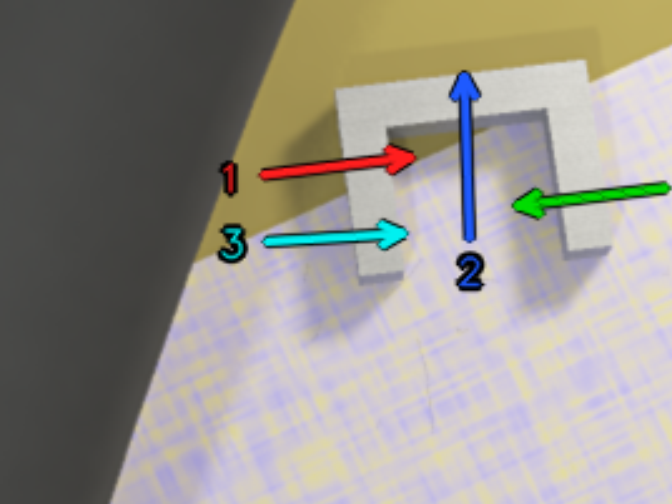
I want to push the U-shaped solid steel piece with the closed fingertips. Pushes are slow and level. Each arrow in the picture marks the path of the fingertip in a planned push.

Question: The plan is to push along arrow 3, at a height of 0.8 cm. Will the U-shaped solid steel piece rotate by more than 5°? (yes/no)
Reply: yes

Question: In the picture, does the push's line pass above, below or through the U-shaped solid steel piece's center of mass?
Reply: Below it

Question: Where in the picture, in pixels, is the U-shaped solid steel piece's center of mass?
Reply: [468, 151]

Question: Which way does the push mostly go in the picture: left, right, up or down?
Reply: right

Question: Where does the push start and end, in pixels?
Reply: From [267, 241] to [402, 233]
